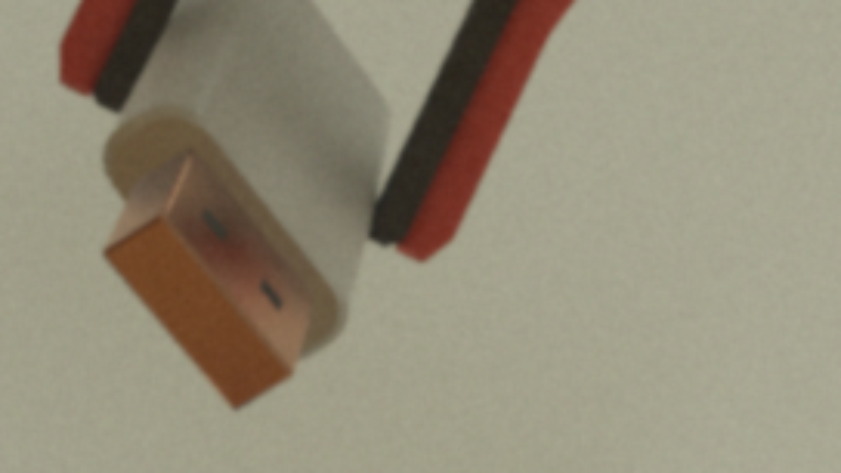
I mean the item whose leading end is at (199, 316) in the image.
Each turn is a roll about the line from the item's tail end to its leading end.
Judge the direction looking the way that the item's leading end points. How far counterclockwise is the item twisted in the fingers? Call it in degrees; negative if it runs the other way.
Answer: 28
